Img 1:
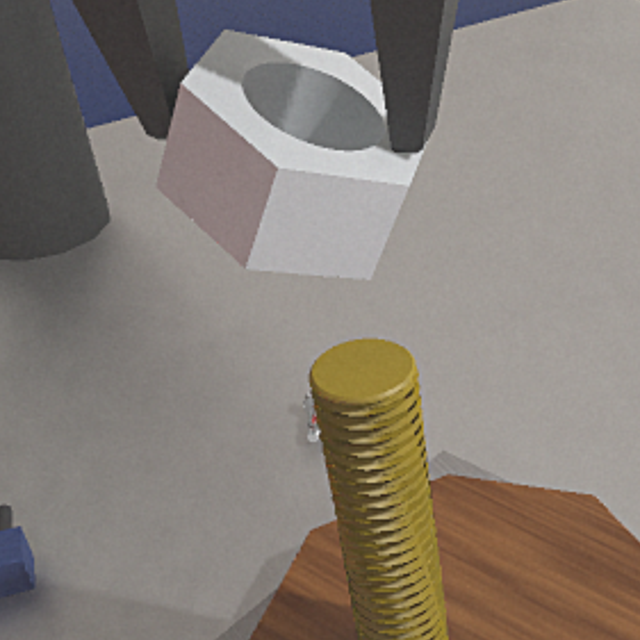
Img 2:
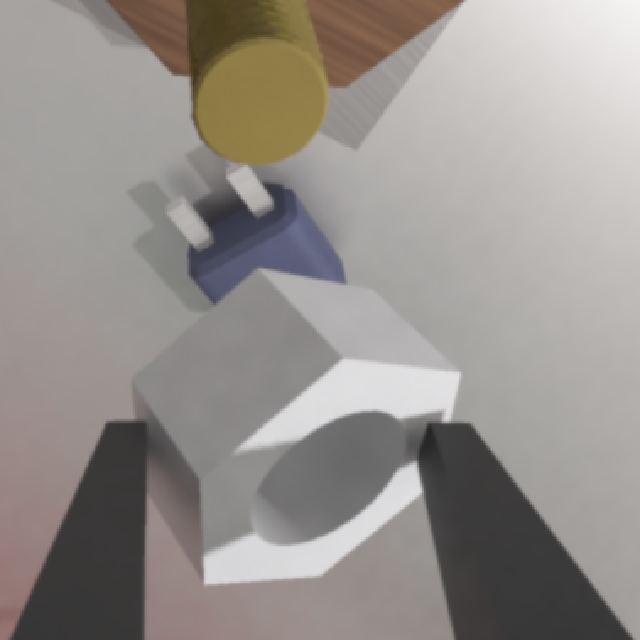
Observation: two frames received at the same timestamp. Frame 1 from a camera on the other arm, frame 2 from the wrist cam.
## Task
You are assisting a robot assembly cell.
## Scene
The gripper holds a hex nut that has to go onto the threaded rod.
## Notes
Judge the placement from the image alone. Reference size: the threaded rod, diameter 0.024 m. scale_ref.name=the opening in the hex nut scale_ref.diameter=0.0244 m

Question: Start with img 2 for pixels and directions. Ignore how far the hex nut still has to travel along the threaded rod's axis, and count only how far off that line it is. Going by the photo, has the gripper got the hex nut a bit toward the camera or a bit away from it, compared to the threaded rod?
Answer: A bit away from the camera, 18.1 mm.
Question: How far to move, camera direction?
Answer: 18.1 mm toward the camera.
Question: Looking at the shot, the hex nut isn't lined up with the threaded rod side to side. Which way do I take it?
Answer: Right
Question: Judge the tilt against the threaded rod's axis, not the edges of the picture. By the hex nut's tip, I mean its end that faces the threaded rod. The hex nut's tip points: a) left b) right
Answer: a
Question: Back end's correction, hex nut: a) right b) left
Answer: b
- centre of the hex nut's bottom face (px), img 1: (282, 204)
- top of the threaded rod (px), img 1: (362, 367)
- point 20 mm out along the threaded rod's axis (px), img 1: (350, 287)
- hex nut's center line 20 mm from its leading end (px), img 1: (314, 107)
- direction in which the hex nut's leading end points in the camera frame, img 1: [-0.40, 0.66, 0.64]
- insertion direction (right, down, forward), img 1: [0.03, 0.76, 0.65]
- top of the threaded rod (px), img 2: (260, 107)
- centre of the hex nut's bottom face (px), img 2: (254, 388)
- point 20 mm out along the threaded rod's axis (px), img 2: (270, 170)
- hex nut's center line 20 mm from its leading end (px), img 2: (328, 479)
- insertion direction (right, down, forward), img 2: [-0.01, -0.72, 0.69]
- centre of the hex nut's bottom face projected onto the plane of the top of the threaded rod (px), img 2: (235, 203)
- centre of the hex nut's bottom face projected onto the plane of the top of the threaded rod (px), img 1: (322, 420)
